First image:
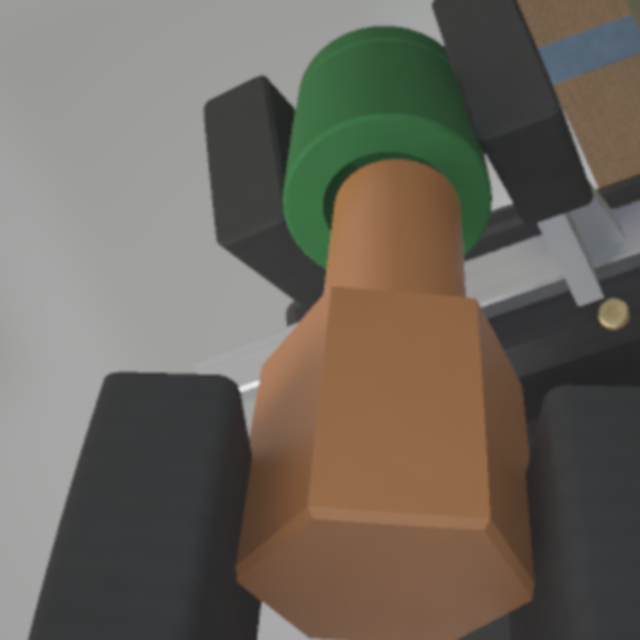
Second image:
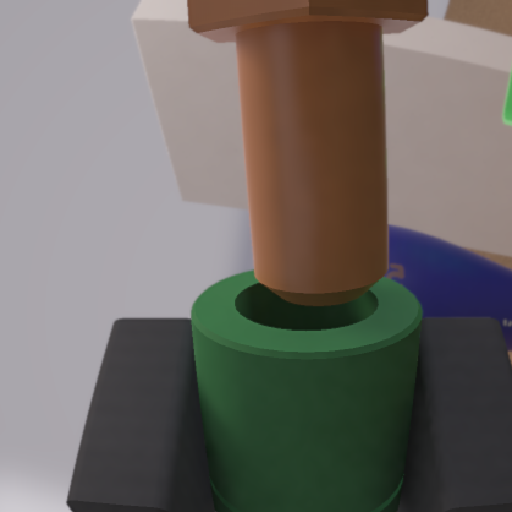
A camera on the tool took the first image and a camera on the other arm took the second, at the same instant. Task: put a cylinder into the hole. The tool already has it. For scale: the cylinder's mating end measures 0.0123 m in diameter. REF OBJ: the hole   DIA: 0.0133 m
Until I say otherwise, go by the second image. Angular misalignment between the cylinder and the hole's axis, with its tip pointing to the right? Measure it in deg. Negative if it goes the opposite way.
3.2

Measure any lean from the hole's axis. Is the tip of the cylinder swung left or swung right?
It's swung right.

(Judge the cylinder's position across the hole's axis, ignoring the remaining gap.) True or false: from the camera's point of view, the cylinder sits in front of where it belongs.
False

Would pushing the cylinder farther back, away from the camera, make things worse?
Yes
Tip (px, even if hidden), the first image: (397, 199)
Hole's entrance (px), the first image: (388, 207)
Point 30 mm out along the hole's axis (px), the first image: (396, 434)
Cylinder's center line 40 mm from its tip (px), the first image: (387, 554)
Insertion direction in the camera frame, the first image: [-0.02, -0.72, 0.69]
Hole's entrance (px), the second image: (306, 299)
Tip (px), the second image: (322, 288)
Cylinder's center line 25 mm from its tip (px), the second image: (307, 10)
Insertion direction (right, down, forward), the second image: [0.00, 0.92, 0.40]
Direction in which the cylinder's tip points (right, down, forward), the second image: [0.06, 0.91, 0.41]
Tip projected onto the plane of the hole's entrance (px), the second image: (322, 296)
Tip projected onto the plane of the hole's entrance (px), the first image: (397, 195)
